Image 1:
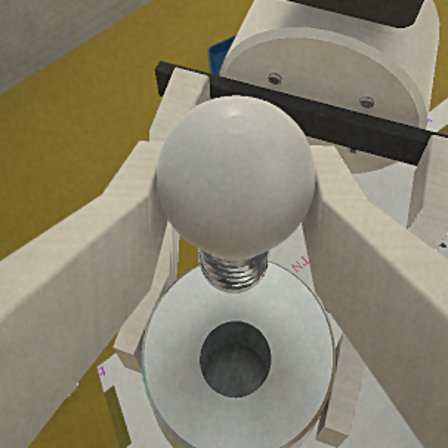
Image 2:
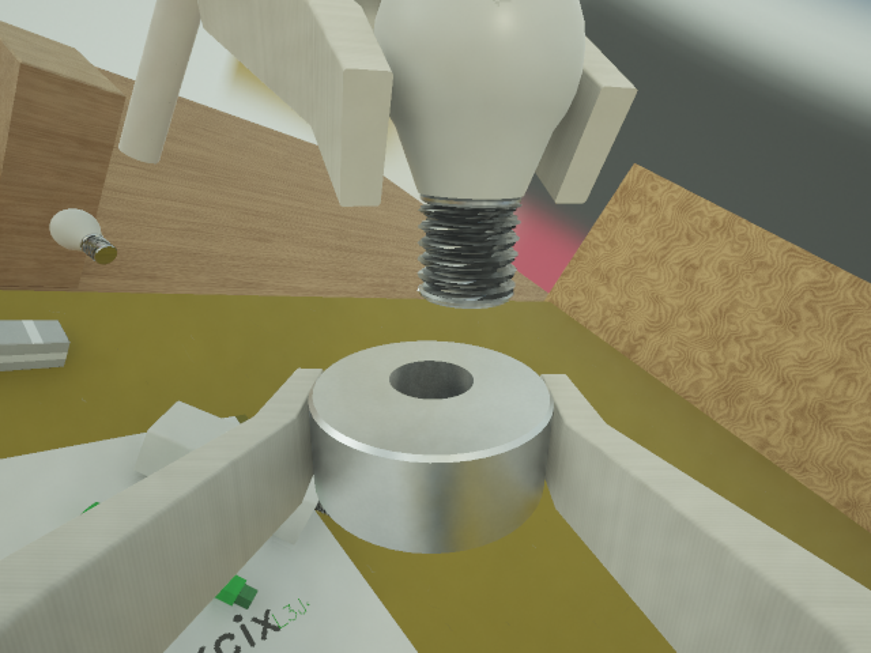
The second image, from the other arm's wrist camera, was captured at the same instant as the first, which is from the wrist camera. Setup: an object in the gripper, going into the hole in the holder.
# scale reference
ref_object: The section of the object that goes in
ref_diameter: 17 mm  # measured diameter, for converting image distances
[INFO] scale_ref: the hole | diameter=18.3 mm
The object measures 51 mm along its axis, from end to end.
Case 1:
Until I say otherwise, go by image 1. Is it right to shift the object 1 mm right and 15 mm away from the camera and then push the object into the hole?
No. That move goes the wrong way. Move the object 1 mm right and 15 mm toward the camera. Then guide it straight in.
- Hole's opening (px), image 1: [235, 357]
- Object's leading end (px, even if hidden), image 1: [233, 260]
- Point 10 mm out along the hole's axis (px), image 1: [236, 344]
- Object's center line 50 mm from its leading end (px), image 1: [237, 128]
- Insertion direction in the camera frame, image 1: [-0.04, 0.69, 0.72]
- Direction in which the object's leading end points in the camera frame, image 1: [-0.04, 0.69, 0.72]
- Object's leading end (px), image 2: [465, 294]
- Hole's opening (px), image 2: [431, 378]
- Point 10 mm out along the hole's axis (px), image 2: [432, 335]
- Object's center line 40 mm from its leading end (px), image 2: [478, 28]
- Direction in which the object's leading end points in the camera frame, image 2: [-0.03, 0.94, 0.35]
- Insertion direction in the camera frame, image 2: [-0.03, 0.94, 0.35]
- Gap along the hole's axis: 23 mm
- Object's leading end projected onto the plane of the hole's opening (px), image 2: [460, 412]
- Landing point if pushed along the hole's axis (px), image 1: [232, 300]
